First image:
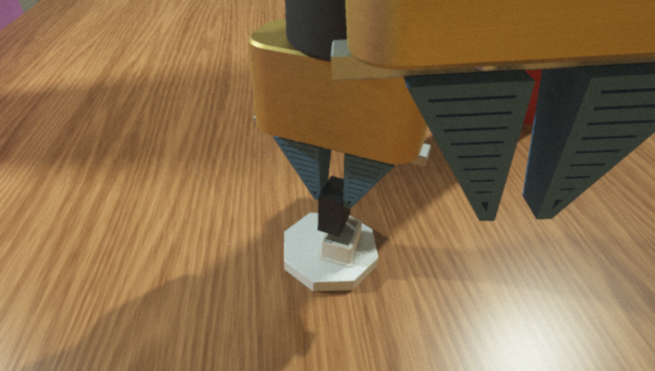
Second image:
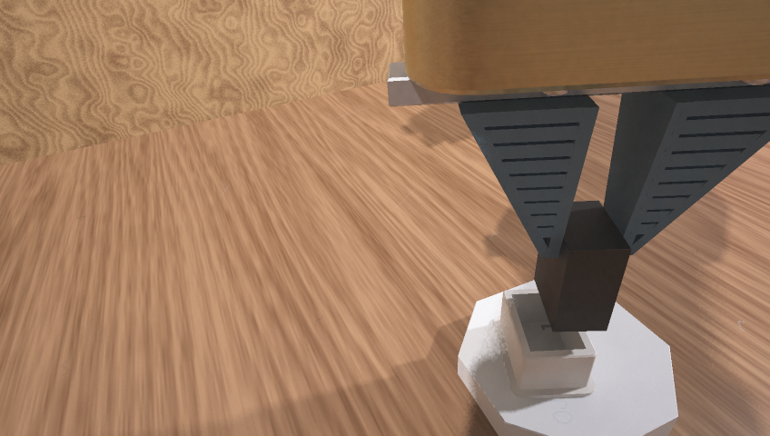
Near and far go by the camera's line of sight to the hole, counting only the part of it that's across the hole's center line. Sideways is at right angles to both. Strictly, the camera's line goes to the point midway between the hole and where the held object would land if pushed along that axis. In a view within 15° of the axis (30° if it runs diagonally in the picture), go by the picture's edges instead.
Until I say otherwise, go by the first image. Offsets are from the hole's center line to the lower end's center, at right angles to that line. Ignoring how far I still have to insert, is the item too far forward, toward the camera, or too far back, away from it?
It's too far back.
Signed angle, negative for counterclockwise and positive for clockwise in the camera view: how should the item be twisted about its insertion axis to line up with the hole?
-2°
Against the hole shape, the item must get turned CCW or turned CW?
CCW
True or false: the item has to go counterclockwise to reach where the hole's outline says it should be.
True.
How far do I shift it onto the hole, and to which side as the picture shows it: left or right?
6 mm to the right
